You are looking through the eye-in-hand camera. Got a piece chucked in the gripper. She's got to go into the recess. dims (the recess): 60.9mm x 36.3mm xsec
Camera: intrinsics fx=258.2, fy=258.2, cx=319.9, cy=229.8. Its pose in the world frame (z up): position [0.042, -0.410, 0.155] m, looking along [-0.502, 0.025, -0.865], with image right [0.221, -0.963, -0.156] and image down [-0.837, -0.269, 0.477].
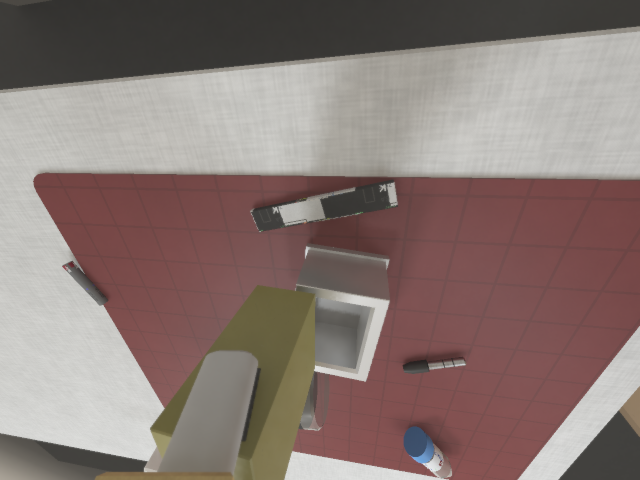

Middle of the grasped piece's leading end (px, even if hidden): (288, 328)
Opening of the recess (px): (334, 338)
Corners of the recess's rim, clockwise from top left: (309, 298), (371, 309), (355, 371), (304, 361)
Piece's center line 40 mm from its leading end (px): (260, 390)
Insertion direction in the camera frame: [0.16, -0.48, 0.86]
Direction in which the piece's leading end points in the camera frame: [0.22, -0.39, 0.89]
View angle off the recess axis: 51.6°
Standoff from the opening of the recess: 7.4 mm
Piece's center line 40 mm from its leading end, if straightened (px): (265, 395)
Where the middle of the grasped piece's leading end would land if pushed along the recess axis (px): (291, 318)

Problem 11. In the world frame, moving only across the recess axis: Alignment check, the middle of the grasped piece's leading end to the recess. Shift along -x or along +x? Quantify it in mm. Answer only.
-x, 6.0 mm

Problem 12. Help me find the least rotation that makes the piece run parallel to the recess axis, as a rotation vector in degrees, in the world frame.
[5, -4, 0]

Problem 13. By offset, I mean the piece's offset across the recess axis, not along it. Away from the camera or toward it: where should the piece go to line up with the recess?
Away from it

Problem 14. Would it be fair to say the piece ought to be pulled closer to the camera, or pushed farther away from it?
pushed

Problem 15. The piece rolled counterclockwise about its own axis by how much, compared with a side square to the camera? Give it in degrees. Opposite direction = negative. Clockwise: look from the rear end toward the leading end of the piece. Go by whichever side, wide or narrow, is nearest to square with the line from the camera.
20.4

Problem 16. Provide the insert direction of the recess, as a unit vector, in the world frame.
[0.00, 0.00, -1.00]

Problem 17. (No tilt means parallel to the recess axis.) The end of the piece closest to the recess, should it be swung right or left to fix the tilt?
It should be swung left.

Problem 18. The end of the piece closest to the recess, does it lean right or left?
It leans right.

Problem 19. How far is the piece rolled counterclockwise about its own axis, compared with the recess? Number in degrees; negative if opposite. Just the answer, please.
5.1

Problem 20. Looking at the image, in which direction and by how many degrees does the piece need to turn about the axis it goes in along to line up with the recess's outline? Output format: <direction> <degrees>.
clockwise 5.1

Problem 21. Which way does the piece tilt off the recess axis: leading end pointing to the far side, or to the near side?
Far side

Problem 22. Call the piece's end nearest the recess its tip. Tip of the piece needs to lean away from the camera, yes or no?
No
